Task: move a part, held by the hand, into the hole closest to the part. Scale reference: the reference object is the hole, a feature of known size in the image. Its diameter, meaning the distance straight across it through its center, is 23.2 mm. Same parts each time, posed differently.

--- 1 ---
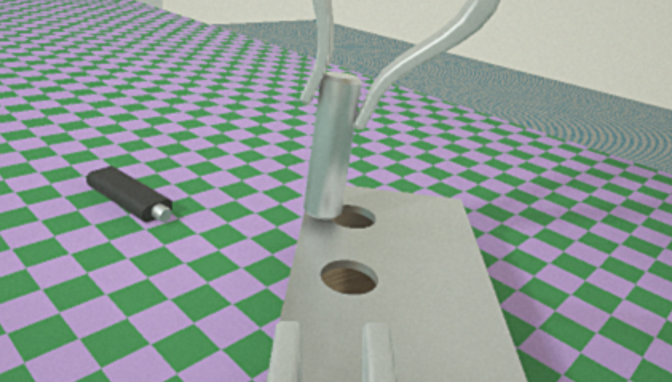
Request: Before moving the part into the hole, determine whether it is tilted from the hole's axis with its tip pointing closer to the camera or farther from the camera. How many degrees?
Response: 5 degrees closer
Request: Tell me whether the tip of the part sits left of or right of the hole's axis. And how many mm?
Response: 14.6 mm left
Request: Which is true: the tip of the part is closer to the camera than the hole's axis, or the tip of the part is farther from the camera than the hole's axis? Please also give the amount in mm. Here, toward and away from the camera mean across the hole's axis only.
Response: 4.0 mm closer
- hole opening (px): (352, 216)
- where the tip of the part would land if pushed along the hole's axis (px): (321, 216)
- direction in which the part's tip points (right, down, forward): [-0.14, 0.96, 0.25]

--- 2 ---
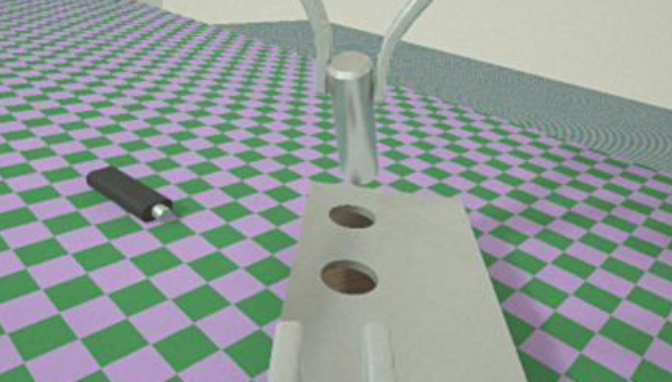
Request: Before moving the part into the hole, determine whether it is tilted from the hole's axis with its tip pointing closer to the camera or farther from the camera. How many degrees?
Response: 24 degrees farther
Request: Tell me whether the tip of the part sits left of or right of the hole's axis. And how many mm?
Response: 0.8 mm right
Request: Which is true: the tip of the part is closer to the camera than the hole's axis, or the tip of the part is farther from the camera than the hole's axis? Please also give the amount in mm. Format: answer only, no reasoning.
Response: 8.1 mm farther
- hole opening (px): (352, 216)
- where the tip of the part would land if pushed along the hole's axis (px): (355, 208)
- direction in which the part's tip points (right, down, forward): [0.10, 0.73, 0.67]

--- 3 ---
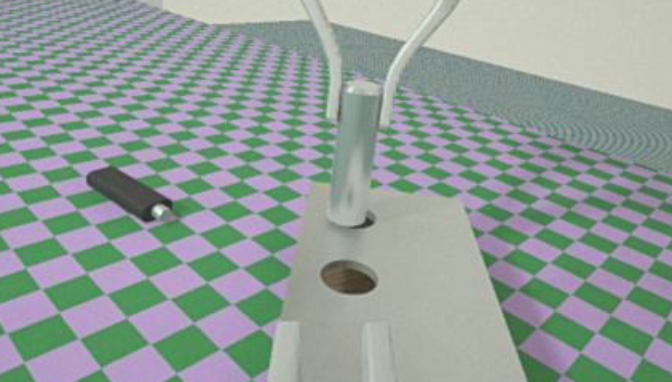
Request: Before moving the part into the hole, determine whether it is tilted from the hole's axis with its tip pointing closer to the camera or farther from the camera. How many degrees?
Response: 0 degrees
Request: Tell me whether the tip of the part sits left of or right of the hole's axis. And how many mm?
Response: 2.8 mm left
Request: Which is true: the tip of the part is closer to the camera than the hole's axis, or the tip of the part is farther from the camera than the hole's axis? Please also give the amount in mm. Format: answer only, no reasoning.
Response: 4.4 mm closer
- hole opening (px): (352, 216)
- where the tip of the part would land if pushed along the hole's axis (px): (345, 220)
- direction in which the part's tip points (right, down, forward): [-0.10, 0.94, 0.33]

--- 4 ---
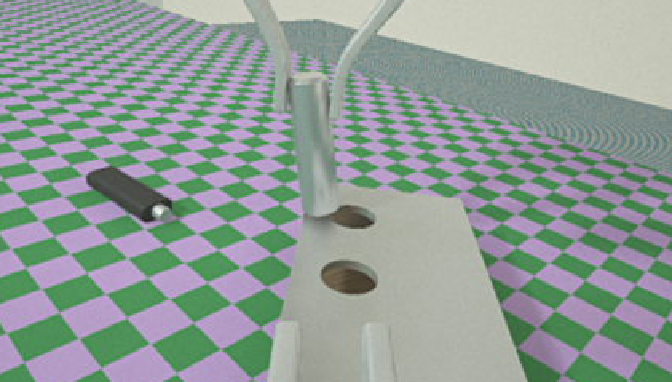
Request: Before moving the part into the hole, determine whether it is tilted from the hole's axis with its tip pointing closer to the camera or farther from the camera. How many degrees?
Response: 1 degree closer
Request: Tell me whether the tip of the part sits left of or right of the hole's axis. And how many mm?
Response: 15.3 mm left
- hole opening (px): (352, 216)
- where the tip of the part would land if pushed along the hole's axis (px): (320, 212)
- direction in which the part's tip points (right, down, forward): [0.09, 0.95, 0.31]

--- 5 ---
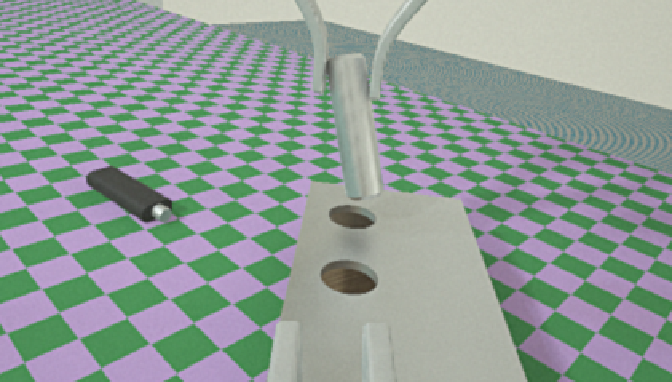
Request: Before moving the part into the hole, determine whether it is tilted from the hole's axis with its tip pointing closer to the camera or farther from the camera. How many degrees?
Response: 15 degrees closer
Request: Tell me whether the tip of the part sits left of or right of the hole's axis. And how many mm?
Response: 4.9 mm right
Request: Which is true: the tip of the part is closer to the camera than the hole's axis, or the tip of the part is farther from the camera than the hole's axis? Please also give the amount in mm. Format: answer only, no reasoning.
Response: 1.9 mm closer
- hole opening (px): (352, 216)
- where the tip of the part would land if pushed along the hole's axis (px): (362, 219)
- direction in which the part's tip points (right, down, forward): [0.15, 0.99, 0.06]

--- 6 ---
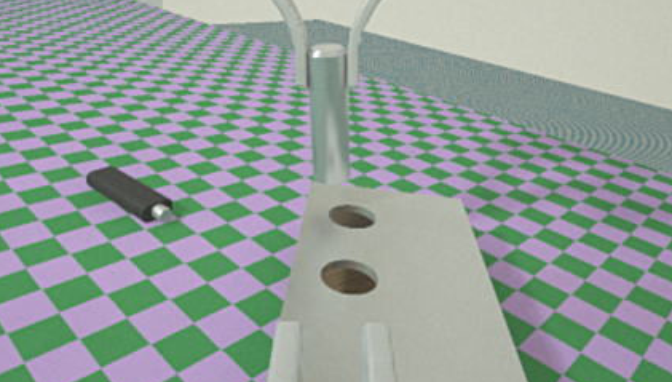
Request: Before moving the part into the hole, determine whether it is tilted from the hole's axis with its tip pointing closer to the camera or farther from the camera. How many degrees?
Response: 4 degrees farther
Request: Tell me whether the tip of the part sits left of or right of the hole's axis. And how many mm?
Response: 12.2 mm left
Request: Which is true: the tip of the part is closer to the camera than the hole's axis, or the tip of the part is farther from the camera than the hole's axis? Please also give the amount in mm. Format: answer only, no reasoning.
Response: 11.4 mm farther
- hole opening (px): (352, 216)
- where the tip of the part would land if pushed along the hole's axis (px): (329, 202)
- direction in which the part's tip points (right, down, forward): [0.03, 0.92, 0.38]
